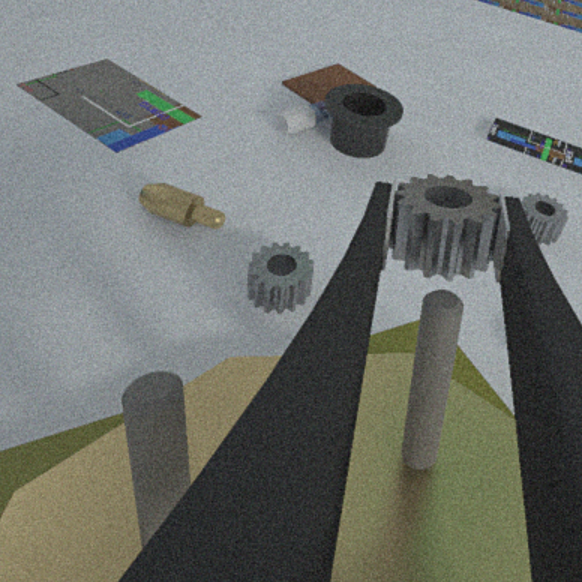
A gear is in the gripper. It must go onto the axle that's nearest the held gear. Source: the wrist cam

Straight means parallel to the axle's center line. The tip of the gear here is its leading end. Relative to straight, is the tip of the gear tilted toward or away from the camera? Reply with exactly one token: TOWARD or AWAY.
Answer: TOWARD

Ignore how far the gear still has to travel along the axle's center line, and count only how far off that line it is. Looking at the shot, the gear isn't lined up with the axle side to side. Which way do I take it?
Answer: Right
